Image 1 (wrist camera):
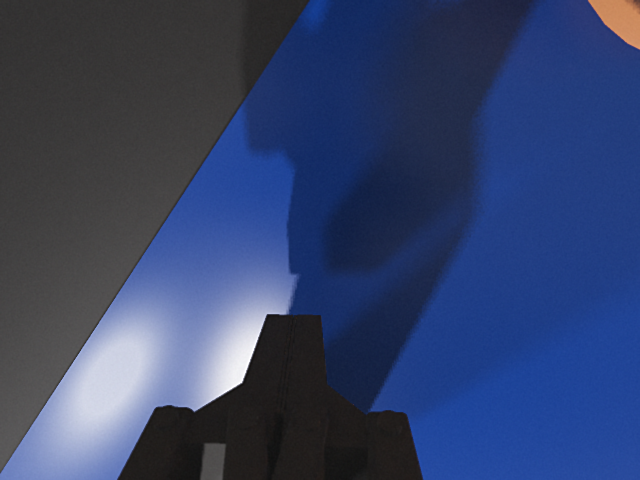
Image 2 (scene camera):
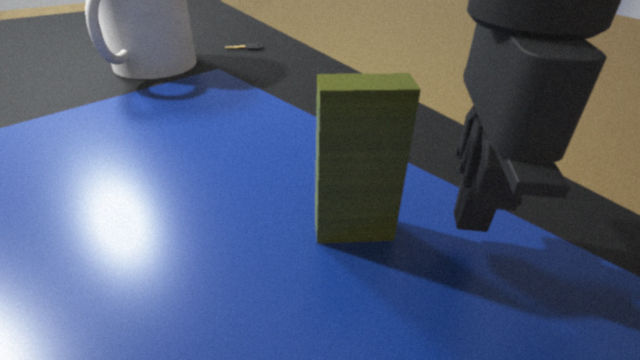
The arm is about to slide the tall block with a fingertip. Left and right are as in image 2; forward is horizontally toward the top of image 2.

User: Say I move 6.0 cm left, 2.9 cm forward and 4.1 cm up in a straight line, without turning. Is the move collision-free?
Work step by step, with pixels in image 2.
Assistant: Path of the gripper's tip: (469, 221) to (365, 130)
Height above the table: 1.5 cm to 5.6 cm
After 3.7 cm, a finger hits the tall block at (410, 144).
Answer: No.
